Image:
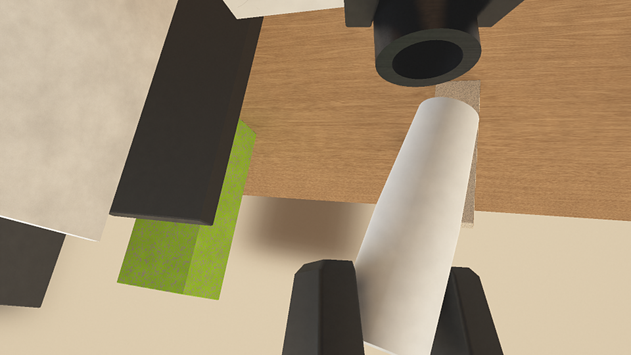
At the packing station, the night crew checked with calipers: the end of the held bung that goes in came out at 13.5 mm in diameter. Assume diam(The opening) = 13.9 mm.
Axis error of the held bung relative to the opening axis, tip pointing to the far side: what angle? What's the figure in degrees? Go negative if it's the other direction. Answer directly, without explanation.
9
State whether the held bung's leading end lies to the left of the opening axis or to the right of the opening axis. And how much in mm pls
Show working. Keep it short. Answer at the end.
Tip at (447,115), opening at (426,61)
Gap along the axis ≈ 15.3 mm
Pushed straight in, it lands at (440,40)
Its miss has a component of 15.1 px right
Scale that way ≈ 5.42 px/mm
Offset = 15.1 / 5.42 = 2.8 mm
=> 2.8 mm right
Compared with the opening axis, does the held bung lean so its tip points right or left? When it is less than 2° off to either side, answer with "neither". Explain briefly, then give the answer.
Tip at (447,115)
30 mm back along its center line: (398,278)
If it were straight, that would be at (466,292)
The difference has a component of 65.6 px left
At about 6.78 px/mm, that's 65.6 / 6.78 = 9.7 mm
Its tail end leans asin(9.7 / 30) = 19° that way, so its tip points right
=> right
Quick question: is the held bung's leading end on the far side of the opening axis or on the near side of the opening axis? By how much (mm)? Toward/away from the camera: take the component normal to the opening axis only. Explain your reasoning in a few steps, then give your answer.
Tip at (447,115), opening at (426,61)
Gap along the axis ≈ 15.3 mm
Pushed straight in, it lands at (440,40)
Its miss has a component of 18.2 px to the near side
Scale that way ≈ 2.9 px/mm
Offset = 18.2 / 2.9 = 6.3 mm
=> 6.3 mm to the near side
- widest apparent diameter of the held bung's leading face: 61 px
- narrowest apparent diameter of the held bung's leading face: 33 px
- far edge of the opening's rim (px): (429,78)
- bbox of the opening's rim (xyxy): [391, 40, 463, 79]
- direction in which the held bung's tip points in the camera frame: [0.35, -0.88, 0.33]
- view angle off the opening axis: 58°
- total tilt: 21°
